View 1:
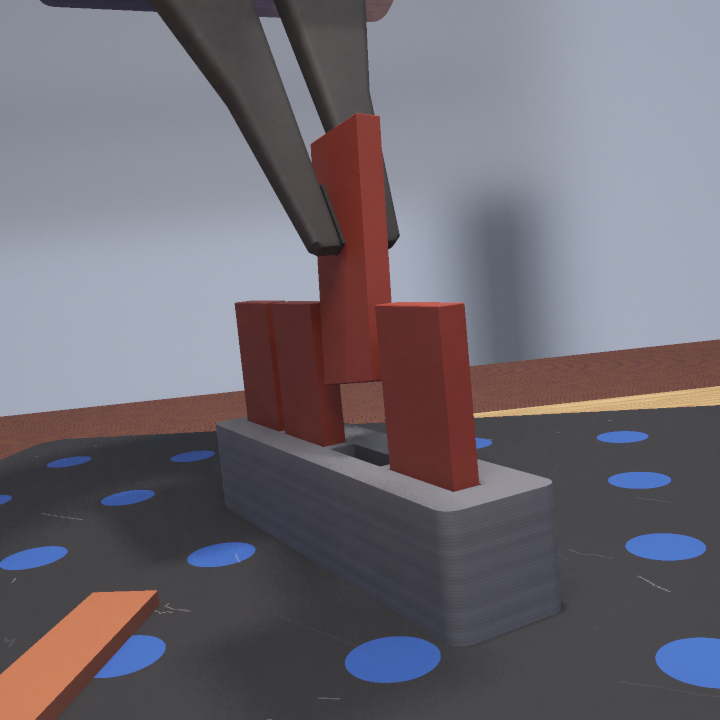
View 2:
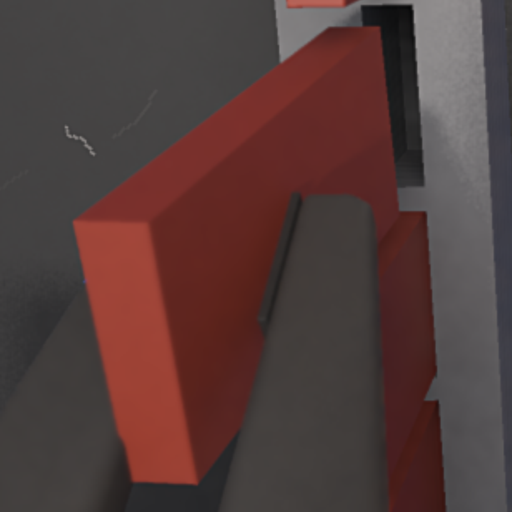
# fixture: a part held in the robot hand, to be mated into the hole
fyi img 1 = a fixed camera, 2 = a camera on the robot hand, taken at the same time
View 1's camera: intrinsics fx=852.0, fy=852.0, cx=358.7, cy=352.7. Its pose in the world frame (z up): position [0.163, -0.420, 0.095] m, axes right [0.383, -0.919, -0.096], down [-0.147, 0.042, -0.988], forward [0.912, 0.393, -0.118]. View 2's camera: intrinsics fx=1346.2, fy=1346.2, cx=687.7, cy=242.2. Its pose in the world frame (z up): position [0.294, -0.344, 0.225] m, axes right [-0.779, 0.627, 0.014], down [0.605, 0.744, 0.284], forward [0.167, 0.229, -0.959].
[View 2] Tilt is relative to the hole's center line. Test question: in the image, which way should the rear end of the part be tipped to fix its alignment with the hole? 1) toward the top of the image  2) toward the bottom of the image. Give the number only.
1
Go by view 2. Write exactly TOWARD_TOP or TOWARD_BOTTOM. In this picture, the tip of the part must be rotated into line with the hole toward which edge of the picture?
TOWARD_BOTTOM
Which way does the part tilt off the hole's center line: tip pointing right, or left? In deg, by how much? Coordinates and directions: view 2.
6° right
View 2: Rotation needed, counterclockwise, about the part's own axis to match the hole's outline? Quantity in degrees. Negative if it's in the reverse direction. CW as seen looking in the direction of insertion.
0
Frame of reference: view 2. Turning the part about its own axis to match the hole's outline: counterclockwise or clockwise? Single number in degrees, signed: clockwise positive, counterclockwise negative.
0
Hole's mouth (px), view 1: (366, 454)
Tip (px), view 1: (359, 382)
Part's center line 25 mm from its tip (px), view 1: (352, 275)
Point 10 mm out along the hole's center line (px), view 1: (362, 412)
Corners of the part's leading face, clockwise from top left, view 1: (324, 385), (372, 381), (396, 379), (347, 383)
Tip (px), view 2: (366, 122)
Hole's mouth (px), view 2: (393, 97)
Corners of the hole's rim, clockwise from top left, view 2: (360, 4), (413, 4), (425, 187), (374, 187)
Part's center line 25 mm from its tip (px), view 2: (291, 200)
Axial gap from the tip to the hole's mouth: 17.1 mm
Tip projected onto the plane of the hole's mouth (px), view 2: (393, 97)
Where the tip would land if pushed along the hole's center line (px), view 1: (366, 454)
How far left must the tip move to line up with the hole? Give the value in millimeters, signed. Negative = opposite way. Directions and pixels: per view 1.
0.0
